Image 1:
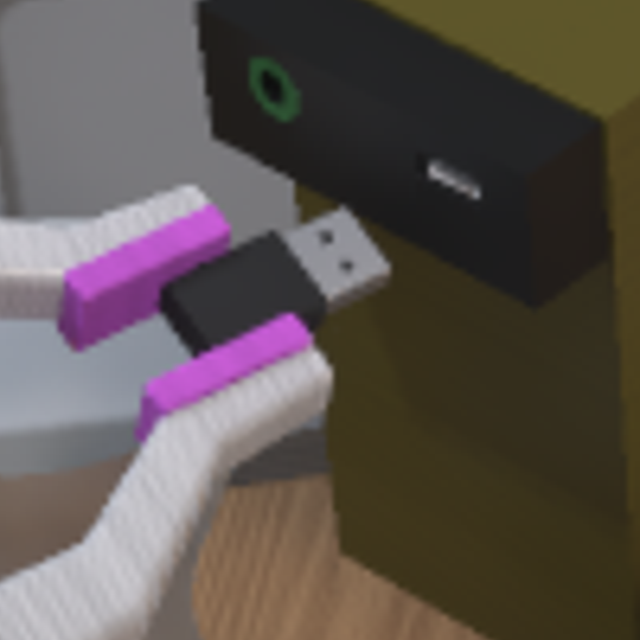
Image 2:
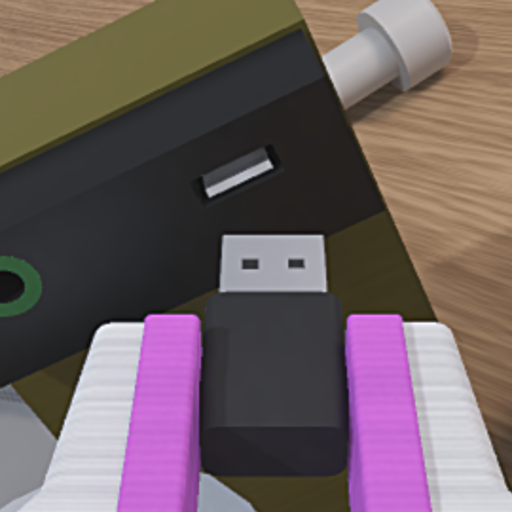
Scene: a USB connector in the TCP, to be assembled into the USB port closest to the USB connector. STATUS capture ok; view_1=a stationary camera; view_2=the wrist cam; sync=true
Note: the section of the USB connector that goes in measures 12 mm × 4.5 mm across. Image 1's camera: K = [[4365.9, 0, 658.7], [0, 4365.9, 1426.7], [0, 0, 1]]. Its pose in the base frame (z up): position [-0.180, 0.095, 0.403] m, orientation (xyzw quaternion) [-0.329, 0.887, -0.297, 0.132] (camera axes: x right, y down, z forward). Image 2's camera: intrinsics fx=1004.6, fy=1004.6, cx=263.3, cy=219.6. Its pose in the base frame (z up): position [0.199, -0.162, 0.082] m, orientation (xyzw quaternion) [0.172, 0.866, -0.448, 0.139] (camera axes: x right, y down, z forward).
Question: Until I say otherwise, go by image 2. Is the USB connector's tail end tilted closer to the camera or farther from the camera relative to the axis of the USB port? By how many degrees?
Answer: 1° farther

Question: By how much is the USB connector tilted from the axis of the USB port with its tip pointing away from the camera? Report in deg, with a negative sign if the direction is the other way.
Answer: -1

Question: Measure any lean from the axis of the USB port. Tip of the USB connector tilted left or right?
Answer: Right

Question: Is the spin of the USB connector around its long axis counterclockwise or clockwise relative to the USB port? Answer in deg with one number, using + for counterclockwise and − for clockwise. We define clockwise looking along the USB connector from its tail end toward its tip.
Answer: -23

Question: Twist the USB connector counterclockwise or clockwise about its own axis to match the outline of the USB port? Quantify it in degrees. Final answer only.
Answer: 23° counterclockwise

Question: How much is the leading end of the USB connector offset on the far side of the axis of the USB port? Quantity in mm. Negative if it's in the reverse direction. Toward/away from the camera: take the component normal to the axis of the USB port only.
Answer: -0.5

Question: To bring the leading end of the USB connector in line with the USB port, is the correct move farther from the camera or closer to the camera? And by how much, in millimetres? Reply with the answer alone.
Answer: 0.5 mm farther

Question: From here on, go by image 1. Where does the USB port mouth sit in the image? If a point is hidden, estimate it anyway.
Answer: (447, 179)

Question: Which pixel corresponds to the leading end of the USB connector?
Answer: (366, 245)

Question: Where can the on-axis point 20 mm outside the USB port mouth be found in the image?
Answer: (352, 245)

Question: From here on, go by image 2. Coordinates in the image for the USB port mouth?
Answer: (237, 176)

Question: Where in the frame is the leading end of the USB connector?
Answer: (273, 248)

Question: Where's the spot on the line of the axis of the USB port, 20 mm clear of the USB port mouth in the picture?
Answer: (262, 260)

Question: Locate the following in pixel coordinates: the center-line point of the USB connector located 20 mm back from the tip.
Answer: (273, 366)

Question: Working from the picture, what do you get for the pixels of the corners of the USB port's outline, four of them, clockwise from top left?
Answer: (188, 182), (271, 143), (285, 170), (204, 209)

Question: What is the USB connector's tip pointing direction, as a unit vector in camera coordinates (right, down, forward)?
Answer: [0.01, -0.59, 0.80]

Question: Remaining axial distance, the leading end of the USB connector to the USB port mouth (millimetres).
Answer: 18.9 mm

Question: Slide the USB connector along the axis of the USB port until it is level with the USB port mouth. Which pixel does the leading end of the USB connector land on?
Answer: (247, 170)

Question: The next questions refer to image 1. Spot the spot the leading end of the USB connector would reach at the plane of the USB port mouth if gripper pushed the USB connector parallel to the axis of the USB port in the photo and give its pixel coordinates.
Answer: (455, 182)
